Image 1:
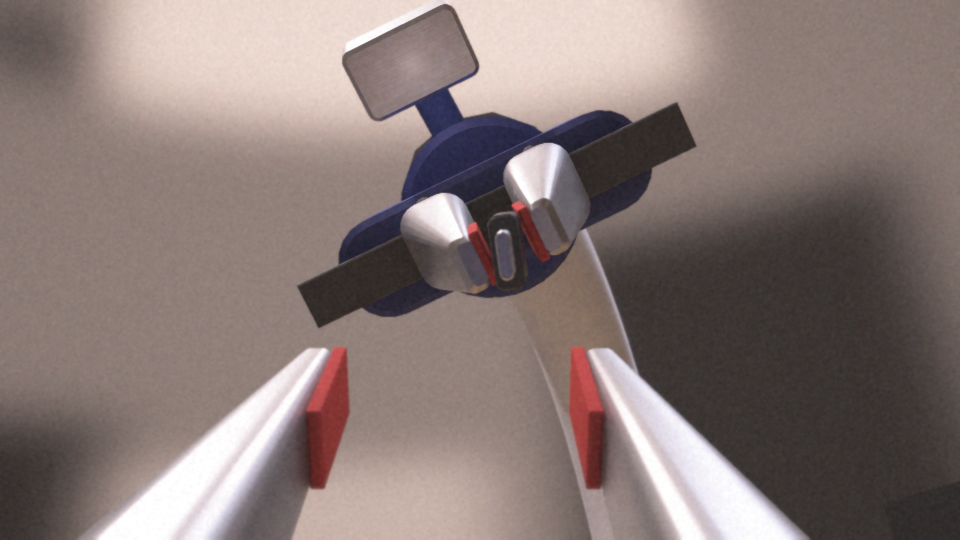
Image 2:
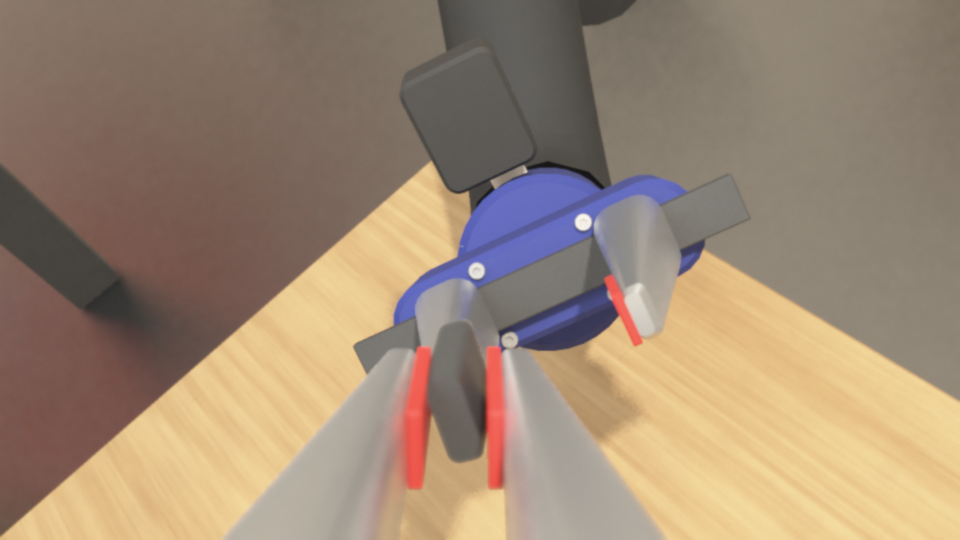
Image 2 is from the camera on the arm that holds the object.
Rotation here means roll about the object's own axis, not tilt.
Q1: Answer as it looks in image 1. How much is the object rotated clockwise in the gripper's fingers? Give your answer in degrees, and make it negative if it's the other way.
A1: +18
